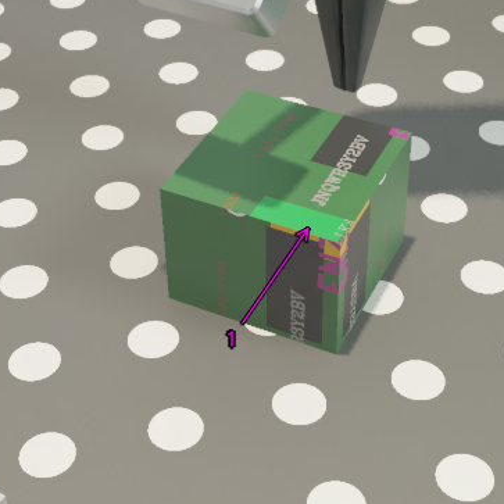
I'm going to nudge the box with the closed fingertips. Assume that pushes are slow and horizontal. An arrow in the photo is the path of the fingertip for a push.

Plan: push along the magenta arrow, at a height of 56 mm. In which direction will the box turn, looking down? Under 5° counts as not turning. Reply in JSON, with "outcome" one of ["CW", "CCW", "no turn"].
{"outcome": "CCW"}

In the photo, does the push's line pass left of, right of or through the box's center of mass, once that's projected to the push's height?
Right of it

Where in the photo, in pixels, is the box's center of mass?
[289, 216]

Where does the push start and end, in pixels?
From [242, 323] to [307, 228]
